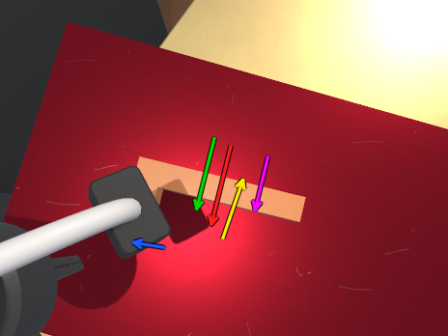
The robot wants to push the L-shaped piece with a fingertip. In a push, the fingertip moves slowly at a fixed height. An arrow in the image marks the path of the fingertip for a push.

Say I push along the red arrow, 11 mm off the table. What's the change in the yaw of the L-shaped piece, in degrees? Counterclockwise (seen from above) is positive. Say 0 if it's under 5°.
-31
